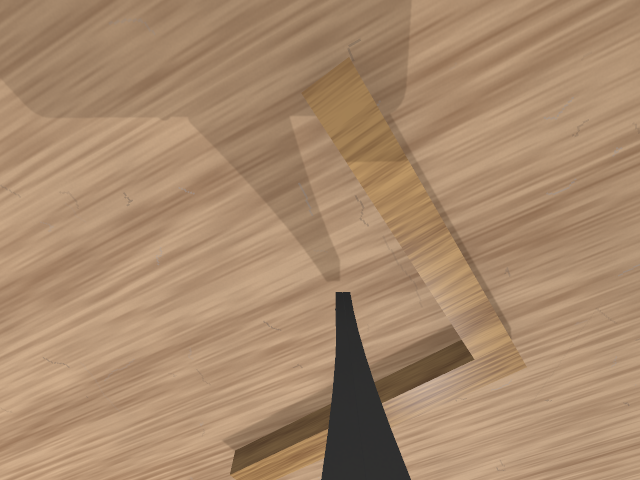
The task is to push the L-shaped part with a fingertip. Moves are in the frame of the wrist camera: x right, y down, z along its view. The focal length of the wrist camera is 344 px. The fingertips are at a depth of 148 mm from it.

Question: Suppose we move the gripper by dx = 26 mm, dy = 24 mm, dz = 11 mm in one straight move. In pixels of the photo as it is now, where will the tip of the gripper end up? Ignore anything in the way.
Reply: [397, 347]

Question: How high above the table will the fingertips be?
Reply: 9 mm

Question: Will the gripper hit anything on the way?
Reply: No.

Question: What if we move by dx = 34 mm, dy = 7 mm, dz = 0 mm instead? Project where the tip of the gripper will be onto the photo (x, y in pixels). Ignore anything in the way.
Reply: [420, 315]

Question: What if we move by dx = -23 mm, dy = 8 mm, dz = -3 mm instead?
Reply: [288, 320]

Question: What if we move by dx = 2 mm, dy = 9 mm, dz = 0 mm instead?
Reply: [347, 319]

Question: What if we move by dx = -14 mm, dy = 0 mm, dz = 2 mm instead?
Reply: [310, 298]
